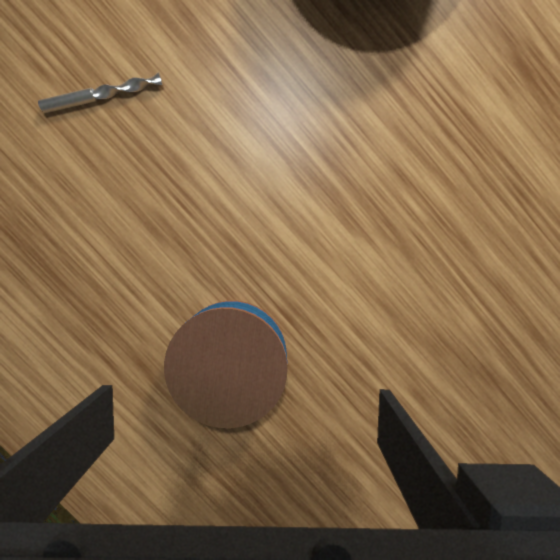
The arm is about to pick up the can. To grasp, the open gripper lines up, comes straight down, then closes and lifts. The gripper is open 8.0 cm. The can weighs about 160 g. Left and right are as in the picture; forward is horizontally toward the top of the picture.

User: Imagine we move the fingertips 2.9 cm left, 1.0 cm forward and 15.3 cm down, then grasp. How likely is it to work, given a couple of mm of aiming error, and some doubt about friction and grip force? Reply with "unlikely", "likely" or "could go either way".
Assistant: unlikely

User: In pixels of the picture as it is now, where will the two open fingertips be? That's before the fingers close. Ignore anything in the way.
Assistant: (175, 299) and (281, 301)

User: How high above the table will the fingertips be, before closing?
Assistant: 0.9 cm
